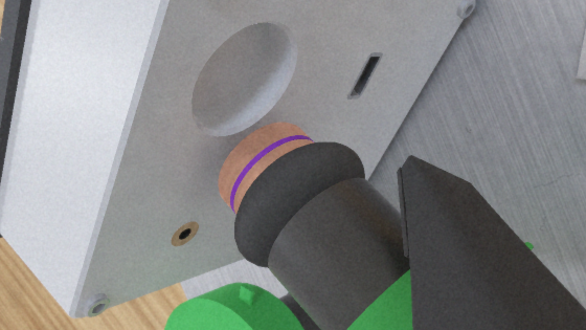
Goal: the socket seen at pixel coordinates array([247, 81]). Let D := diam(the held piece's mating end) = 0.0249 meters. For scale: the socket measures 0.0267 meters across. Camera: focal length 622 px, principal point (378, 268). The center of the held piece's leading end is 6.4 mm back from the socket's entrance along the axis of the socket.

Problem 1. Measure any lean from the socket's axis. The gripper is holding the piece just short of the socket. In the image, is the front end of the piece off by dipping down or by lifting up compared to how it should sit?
up

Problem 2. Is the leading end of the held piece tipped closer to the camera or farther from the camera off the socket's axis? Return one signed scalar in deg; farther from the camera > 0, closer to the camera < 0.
3

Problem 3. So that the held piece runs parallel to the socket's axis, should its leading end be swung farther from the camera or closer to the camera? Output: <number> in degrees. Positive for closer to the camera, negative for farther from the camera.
3

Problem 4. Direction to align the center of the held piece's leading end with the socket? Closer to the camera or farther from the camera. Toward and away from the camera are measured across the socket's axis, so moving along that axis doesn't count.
Closer

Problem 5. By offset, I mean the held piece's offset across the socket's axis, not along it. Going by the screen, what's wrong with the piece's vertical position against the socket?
It's low

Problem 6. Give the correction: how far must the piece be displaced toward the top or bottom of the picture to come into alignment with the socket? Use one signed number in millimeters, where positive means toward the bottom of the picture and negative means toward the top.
-11.1 mm

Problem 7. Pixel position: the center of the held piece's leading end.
(260, 162)

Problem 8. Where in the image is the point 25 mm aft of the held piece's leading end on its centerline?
(327, 234)

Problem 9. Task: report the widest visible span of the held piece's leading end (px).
99

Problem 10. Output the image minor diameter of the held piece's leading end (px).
54

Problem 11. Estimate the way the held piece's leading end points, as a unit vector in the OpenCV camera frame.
[-0.66, -0.70, 0.29]

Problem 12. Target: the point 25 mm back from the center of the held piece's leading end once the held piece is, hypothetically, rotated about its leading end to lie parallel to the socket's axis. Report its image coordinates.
(332, 231)

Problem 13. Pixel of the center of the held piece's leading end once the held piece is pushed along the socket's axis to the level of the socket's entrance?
(243, 145)

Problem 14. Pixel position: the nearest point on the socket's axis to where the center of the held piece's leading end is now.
(266, 100)
